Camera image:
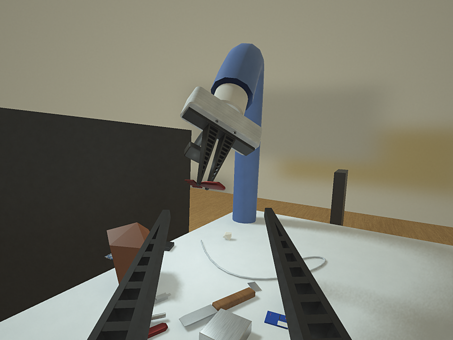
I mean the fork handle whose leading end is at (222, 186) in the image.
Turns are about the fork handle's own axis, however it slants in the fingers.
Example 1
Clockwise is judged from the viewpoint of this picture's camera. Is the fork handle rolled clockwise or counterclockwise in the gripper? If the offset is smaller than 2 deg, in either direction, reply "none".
Clockwise
